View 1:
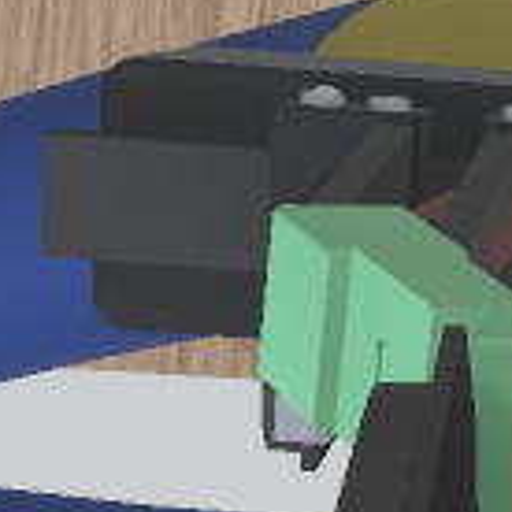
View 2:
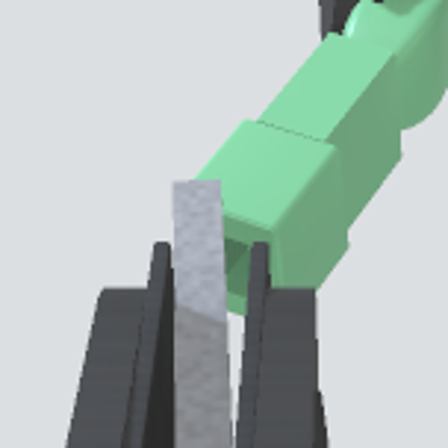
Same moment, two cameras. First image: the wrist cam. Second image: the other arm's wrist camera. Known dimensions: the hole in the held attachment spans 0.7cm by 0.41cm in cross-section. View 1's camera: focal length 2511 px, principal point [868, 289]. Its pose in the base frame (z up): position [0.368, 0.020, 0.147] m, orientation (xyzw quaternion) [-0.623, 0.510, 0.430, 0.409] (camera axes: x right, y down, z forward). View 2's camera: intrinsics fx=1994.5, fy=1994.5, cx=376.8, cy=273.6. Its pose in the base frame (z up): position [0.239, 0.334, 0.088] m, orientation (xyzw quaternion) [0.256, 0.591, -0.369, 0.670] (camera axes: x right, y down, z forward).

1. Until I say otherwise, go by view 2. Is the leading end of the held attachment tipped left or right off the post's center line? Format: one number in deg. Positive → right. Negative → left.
-32
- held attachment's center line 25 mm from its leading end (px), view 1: [472, 405]
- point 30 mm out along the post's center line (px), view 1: [195, 478]
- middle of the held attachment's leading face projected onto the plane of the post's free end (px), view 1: [341, 284]
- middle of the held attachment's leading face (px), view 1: [331, 290]
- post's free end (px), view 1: [300, 398]
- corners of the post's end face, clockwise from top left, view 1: [284, 360], [320, 363], [316, 436], [280, 434]
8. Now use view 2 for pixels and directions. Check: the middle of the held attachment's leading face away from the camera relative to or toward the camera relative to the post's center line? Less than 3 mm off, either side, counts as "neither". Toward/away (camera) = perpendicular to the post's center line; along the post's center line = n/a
away
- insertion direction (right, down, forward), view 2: [0.09, 0.60, -0.80]
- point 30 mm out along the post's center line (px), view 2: [193, 27]
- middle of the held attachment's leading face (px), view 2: [232, 266]
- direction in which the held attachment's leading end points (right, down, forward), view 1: [-0.53, -0.29, 0.80]
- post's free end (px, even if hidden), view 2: [198, 209]
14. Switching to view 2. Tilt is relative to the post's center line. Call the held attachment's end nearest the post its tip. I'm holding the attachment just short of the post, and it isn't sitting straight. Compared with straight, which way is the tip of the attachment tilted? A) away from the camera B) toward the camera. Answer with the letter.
A
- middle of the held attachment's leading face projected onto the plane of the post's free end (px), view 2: [233, 291]
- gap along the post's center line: 3.5 mm
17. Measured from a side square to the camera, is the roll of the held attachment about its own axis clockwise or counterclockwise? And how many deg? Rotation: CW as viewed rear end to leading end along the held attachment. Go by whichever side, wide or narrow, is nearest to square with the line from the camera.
clockwise, 31 degrees
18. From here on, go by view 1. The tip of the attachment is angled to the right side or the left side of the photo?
It is angled to the left side.
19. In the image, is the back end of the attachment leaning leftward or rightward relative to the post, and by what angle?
Rightward, 31°
